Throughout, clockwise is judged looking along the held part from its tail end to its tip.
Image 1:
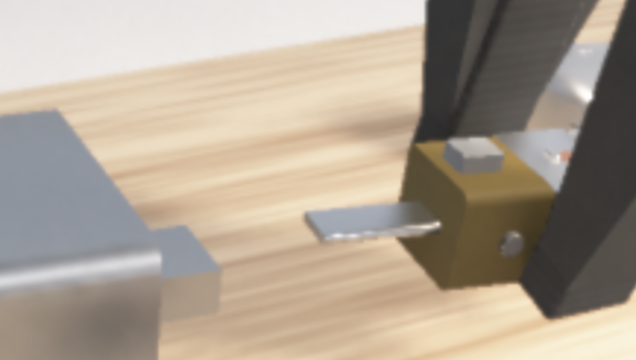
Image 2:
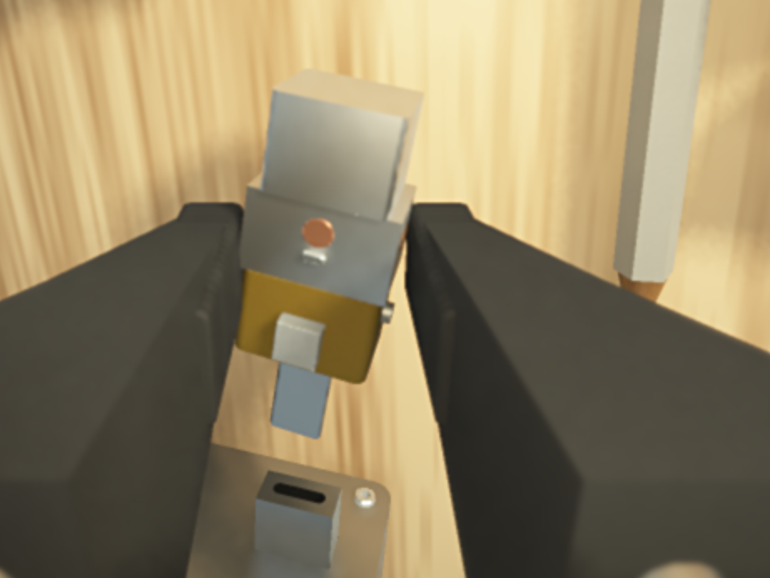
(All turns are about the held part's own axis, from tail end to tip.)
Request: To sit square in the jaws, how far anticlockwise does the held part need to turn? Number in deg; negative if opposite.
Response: 15
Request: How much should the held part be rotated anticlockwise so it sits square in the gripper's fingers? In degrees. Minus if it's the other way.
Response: 15
